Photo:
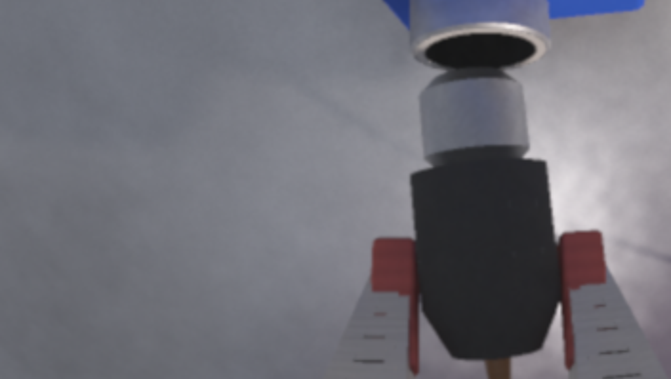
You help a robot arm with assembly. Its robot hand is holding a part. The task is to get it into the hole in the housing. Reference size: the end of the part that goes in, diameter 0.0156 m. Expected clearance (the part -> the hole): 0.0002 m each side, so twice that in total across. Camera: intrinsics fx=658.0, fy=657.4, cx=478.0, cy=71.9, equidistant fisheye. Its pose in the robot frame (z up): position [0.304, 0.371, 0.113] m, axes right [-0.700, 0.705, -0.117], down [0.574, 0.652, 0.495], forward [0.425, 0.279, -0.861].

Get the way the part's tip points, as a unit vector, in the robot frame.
[-0.37, -0.62, -0.70]

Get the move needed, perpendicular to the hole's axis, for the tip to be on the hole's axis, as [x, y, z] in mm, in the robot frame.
[-5.2, -2.0, 4.3]

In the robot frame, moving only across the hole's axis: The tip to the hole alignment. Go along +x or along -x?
-x

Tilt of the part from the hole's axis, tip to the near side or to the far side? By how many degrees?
near side, 2°

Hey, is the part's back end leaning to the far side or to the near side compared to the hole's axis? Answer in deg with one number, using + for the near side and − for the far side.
-2

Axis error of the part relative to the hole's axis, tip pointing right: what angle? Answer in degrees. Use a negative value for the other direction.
-4

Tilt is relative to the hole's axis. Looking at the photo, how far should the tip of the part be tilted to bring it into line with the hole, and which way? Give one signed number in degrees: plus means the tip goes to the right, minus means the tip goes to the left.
4°

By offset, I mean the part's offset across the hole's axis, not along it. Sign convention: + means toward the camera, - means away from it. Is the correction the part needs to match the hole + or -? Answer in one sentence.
The correction is +.

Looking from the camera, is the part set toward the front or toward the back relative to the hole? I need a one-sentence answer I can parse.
It is set toward the back.

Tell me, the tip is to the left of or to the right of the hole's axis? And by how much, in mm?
left, 2 mm

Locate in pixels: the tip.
x=469, y=77

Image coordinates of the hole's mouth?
x=480, y=52

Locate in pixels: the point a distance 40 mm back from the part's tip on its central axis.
x=496, y=348

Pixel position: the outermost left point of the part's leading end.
x=433, y=81

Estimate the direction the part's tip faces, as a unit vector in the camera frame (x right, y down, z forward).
[-0.10, -0.96, 0.27]

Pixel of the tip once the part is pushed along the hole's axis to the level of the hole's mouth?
x=469, y=67

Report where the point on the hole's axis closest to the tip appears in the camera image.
x=480, y=62
